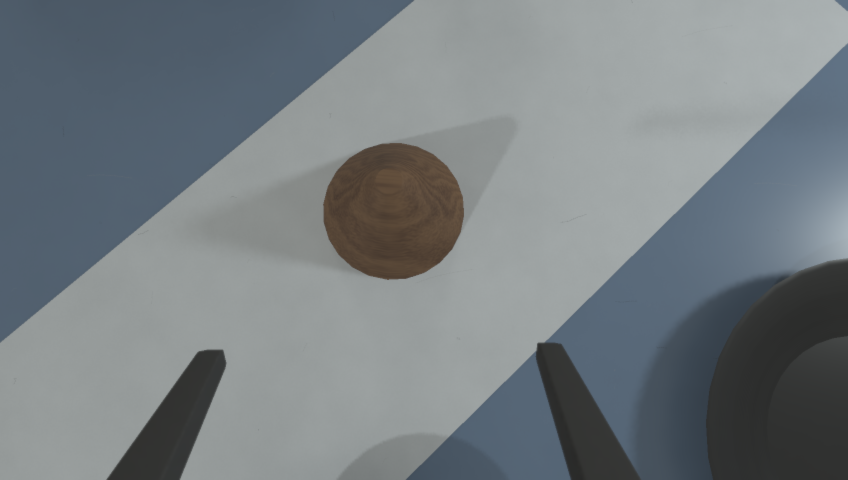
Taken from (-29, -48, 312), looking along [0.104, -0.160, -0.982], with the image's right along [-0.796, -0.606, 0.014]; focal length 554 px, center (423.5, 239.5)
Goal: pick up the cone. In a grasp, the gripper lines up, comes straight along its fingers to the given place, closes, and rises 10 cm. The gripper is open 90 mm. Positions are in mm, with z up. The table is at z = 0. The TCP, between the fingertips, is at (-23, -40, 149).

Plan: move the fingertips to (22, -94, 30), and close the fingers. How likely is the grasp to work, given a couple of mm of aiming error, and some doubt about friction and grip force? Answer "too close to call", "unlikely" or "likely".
unlikely

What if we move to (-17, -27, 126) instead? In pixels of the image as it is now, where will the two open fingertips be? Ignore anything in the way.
(209, 378) and (485, 372)

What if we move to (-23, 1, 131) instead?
(156, 463) and (448, 456)

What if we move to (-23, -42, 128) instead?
(250, 350) and (526, 345)

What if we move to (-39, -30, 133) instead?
(259, 415) and (549, 408)
